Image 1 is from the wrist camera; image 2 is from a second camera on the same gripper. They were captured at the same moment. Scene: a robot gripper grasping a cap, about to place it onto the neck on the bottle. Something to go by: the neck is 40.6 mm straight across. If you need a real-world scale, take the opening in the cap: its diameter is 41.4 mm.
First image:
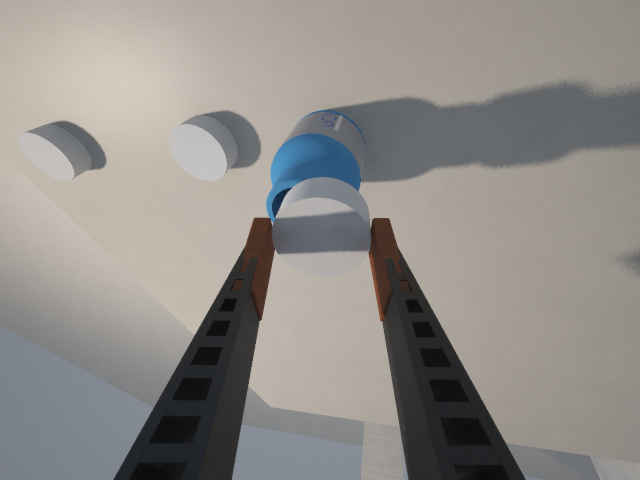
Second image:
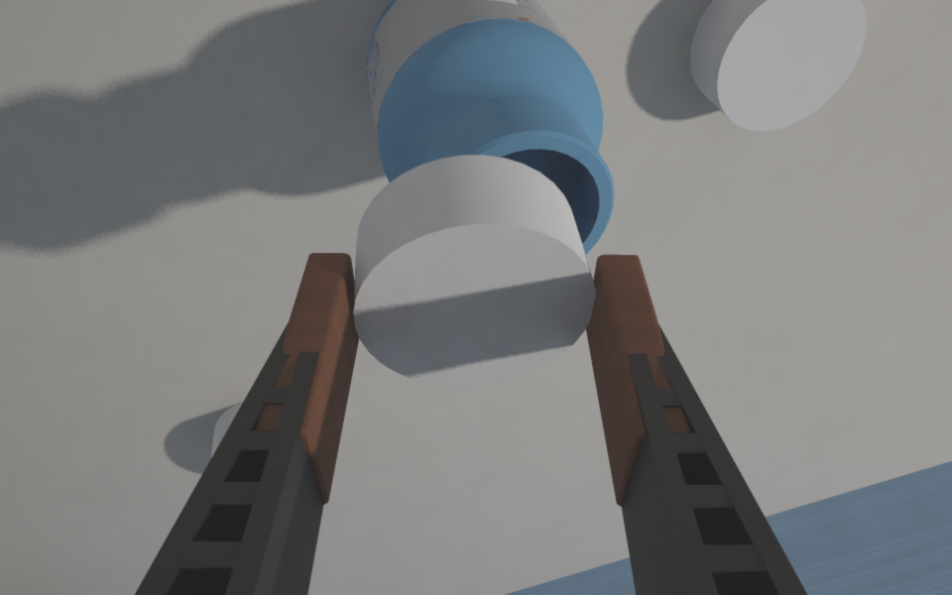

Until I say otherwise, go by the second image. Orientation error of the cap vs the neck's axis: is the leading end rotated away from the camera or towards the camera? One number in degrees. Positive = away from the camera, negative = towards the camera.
-3
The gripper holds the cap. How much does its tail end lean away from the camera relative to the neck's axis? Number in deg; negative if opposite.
3
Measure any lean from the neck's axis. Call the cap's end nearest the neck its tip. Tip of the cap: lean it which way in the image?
Left
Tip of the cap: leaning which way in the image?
Right
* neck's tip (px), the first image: (301, 213)
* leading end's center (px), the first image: (324, 218)
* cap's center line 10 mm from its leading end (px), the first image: (322, 229)
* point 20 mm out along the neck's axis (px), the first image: (291, 238)
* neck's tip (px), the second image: (525, 218)
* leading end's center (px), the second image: (466, 245)
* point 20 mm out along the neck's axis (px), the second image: (550, 277)
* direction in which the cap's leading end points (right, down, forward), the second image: [-0.10, -0.73, 0.67]
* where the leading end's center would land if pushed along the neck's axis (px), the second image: (463, 234)
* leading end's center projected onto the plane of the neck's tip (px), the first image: (326, 213)
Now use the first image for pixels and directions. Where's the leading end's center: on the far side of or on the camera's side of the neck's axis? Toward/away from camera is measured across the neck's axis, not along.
camera's side
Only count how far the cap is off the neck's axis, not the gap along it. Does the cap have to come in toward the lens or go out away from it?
out
